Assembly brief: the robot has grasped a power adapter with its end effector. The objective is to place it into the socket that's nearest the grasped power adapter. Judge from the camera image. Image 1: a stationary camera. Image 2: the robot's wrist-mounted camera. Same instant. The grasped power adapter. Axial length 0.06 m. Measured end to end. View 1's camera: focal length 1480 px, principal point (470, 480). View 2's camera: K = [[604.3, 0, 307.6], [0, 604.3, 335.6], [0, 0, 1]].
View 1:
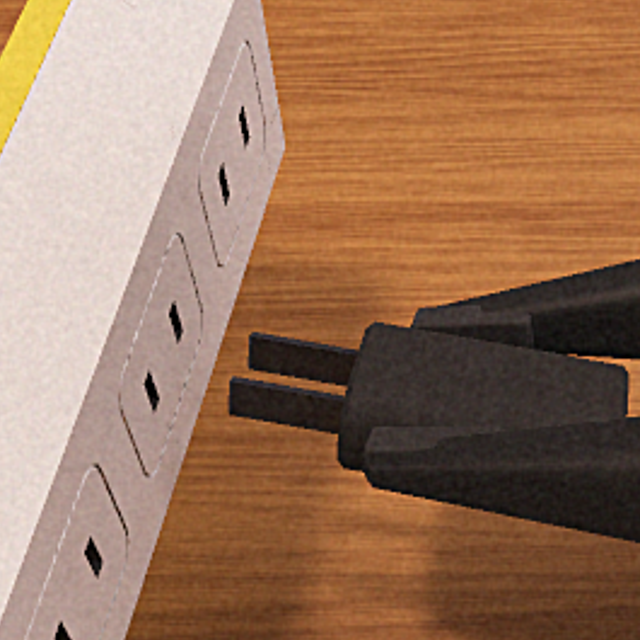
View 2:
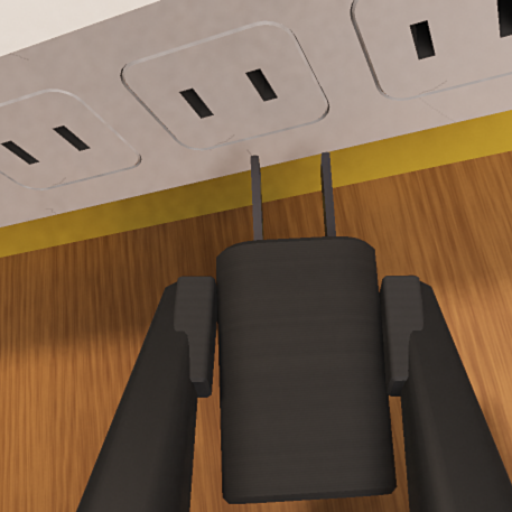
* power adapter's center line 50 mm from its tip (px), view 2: (306, 436)
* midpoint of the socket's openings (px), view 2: (228, 94)
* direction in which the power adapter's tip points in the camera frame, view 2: [-0.06, -0.97, 0.23]
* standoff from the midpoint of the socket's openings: 0.008 m
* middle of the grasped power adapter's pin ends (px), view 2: (290, 161)
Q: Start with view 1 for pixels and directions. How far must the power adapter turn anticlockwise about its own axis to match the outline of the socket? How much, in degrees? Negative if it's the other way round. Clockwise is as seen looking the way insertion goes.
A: +21
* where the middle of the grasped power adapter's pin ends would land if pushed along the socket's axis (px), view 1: (190, 365)
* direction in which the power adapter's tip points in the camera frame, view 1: [-0.98, -0.17, 0.01]
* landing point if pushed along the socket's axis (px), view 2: (290, 125)
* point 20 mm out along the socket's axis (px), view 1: (296, 375)
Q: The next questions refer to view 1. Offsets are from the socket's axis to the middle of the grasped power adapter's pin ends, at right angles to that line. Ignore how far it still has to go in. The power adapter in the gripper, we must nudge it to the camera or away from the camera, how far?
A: To the camera, 13 mm.
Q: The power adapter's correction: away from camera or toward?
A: Toward the camera.
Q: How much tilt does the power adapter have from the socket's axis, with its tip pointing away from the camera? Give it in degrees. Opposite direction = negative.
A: -5
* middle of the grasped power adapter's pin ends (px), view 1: (239, 372)
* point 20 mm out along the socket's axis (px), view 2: (224, 195)
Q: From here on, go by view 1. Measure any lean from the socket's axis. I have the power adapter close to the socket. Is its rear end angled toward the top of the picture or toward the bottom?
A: Bottom
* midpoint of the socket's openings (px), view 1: (164, 356)
